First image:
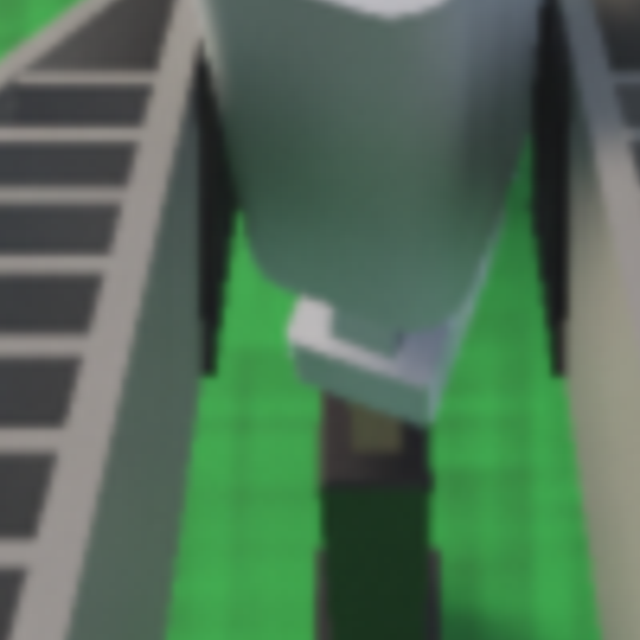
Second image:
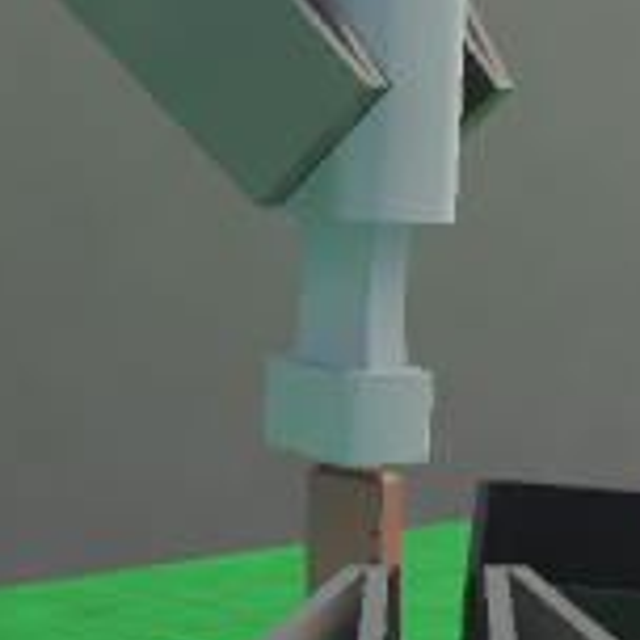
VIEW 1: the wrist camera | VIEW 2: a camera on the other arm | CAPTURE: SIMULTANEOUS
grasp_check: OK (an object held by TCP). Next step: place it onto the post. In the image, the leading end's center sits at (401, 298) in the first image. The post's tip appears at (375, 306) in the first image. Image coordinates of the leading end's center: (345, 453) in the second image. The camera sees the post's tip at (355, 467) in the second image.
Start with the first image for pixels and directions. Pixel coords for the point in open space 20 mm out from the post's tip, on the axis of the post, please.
(374, 206)
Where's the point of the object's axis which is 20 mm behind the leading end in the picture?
(394, 197)
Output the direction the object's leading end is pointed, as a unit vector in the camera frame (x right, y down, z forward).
[0.03, 0.50, 0.86]
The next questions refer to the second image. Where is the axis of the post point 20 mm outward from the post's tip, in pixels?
(360, 275)
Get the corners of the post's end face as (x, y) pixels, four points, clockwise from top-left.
(319, 463), (330, 461), (391, 471), (381, 473)
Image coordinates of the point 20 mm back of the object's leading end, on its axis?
(353, 259)
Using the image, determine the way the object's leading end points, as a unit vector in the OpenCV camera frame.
[-0.05, 0.99, 0.14]
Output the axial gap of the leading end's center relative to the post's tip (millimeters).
2
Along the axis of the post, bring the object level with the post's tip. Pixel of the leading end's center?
(344, 469)
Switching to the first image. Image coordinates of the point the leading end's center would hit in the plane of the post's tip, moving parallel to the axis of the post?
(401, 306)
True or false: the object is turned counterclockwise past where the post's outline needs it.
False
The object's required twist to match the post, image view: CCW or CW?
CCW
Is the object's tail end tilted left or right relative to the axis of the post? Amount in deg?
2 degrees left
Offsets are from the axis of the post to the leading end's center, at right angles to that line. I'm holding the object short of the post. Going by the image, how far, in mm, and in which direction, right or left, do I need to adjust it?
2 mm, left
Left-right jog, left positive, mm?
2 mm
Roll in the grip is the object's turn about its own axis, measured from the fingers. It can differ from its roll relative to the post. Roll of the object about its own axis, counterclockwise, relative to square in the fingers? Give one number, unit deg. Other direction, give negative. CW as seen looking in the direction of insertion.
-21
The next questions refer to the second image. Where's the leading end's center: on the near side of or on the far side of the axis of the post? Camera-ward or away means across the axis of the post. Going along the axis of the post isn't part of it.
Near side
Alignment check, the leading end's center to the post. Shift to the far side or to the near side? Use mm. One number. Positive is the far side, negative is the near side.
2
